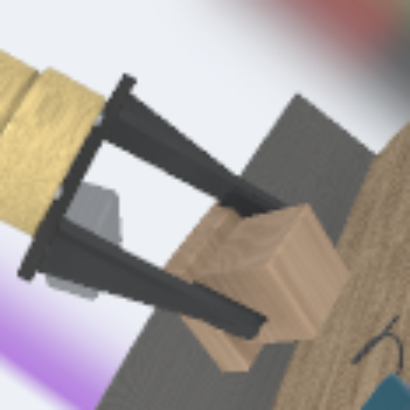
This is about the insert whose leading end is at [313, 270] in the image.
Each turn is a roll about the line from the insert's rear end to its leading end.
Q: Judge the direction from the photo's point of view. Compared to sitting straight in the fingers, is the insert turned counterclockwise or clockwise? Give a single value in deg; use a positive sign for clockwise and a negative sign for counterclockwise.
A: 16
